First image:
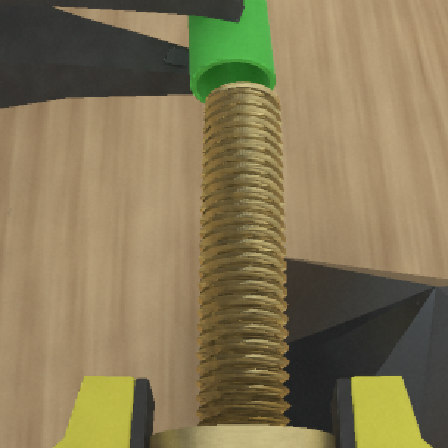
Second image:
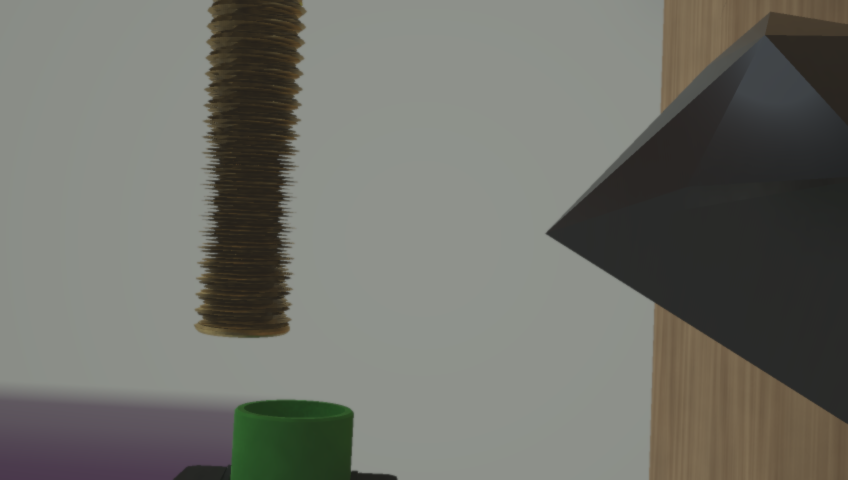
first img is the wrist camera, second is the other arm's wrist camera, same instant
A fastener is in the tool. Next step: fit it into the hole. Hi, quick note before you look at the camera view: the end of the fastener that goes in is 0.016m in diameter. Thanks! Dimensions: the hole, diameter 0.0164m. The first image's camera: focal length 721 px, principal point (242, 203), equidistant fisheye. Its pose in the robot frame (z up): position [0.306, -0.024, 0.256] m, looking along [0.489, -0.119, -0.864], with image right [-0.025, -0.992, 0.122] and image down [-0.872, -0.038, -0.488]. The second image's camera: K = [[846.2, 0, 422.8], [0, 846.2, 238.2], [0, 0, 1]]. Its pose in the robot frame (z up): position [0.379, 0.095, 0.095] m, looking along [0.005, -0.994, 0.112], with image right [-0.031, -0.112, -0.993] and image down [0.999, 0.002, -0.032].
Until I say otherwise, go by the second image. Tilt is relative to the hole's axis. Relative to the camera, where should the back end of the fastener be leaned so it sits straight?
Away from the camera
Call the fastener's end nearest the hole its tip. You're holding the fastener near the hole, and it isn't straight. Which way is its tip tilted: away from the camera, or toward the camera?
away
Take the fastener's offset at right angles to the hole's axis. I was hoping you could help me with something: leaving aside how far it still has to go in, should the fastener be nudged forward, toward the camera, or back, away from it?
forward
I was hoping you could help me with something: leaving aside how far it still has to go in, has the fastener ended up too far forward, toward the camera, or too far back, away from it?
back
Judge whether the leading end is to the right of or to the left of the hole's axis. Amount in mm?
left, 9 mm
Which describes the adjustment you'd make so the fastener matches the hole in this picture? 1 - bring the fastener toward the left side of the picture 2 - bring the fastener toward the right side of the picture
2
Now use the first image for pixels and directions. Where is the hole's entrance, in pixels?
(233, 85)
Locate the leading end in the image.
(242, 103)
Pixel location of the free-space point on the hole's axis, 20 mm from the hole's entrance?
(239, 161)
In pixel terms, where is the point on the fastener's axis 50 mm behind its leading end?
(242, 341)
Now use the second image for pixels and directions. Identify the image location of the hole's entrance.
(295, 408)
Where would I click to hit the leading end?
(242, 331)
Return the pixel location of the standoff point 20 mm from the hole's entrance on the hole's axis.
(301, 286)
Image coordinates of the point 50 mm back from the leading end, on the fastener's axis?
(256, 27)
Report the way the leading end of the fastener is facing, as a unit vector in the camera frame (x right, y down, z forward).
[-0.05, 1.00, 0.03]
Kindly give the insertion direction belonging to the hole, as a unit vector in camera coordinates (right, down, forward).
[-0.05, 1.00, -0.04]
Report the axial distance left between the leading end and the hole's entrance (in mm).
12 mm
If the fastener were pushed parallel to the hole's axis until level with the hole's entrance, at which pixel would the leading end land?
(238, 404)
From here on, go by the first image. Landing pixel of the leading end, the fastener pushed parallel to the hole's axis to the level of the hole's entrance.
(238, 58)
